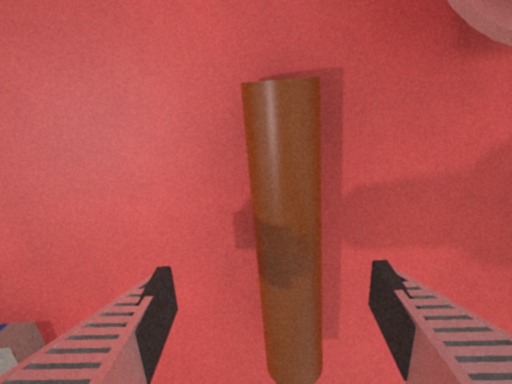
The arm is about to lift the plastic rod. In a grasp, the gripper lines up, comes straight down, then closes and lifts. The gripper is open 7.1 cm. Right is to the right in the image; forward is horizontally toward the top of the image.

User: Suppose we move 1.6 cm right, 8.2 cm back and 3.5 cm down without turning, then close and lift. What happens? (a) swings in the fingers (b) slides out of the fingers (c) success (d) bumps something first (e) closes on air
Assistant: e

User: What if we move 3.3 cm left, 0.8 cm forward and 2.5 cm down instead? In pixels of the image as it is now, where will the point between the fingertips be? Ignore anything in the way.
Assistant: (195, 234)

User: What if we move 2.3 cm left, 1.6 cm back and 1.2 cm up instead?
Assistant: (204, 344)

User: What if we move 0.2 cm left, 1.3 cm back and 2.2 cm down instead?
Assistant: (265, 278)

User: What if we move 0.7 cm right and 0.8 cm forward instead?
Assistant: (290, 266)

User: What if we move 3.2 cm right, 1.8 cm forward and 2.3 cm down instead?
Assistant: (347, 214)
